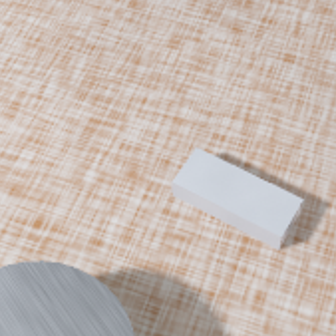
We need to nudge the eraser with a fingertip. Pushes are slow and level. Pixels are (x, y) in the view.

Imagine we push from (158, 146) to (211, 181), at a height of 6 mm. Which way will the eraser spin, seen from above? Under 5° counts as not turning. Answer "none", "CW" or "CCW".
none
